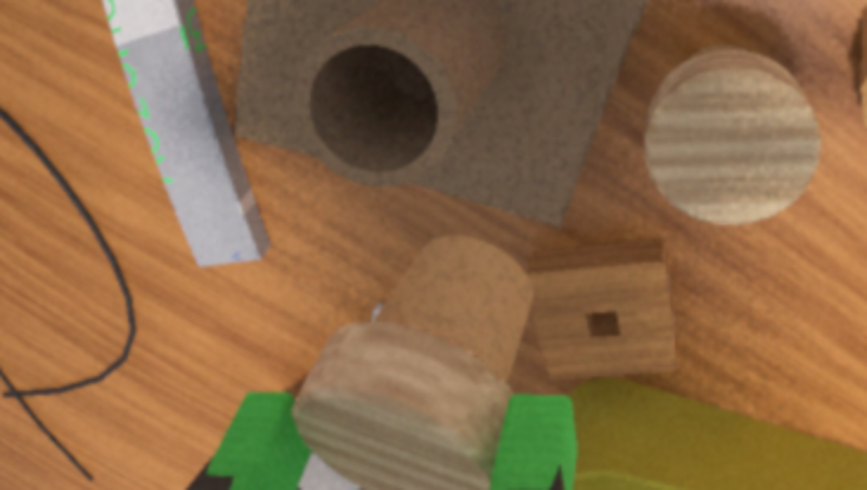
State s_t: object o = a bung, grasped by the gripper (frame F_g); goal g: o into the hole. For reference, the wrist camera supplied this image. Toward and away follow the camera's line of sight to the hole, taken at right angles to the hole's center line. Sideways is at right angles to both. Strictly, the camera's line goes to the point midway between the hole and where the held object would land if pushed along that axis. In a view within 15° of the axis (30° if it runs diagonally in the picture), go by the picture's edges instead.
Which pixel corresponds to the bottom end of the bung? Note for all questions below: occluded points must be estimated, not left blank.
(473, 281)
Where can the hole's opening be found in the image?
(372, 110)
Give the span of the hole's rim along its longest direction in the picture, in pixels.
133
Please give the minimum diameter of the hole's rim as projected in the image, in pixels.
121
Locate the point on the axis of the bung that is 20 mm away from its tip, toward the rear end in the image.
(431, 372)
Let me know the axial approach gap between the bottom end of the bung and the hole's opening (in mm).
13.8
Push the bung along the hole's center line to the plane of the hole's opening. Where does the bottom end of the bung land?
(489, 239)
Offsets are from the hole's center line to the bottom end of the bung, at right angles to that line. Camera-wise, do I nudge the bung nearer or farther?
nearer
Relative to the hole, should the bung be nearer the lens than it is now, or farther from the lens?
Nearer
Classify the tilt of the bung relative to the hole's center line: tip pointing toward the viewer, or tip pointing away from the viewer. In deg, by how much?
14.7° toward
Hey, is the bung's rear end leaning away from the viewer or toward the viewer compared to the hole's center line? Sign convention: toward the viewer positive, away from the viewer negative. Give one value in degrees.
-14.7
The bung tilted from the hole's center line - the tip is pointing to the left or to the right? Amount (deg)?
1.9° right
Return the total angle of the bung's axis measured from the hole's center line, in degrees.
14.8
